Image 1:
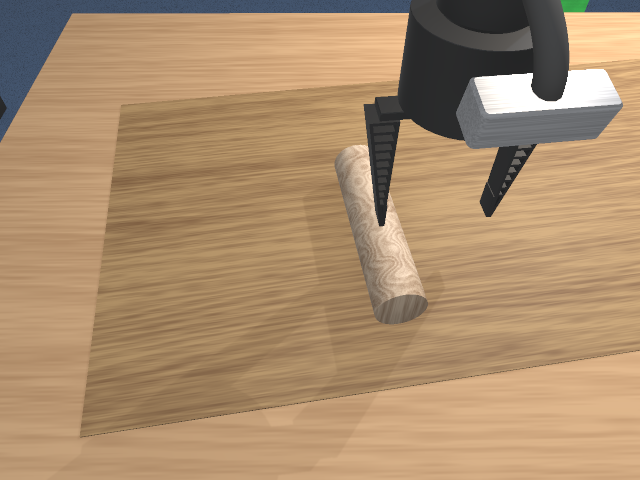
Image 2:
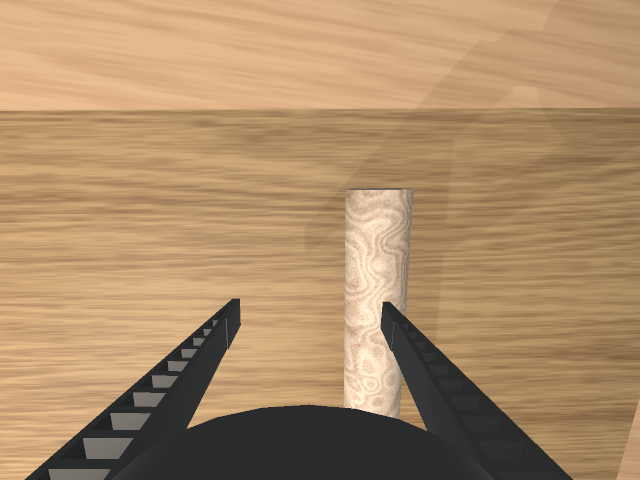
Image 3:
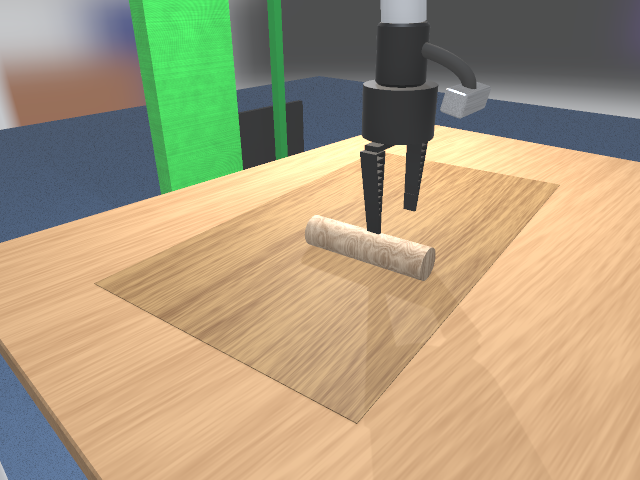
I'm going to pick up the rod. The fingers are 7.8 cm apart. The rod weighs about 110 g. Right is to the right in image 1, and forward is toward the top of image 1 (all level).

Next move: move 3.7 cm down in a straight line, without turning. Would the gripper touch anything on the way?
Yes.
